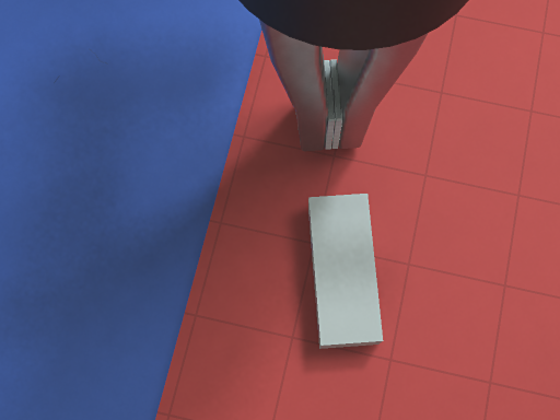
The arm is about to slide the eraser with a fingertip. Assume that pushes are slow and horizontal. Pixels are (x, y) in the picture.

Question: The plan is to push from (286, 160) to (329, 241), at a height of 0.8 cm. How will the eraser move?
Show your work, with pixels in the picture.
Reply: In the picture, it goes mostly down.
The center of mass is at (343, 270).
The push's line passes through the center of mass.
Pushing down, through the center of mass, slides it with almost no turn.
Answer: It slides along with almost no turn.
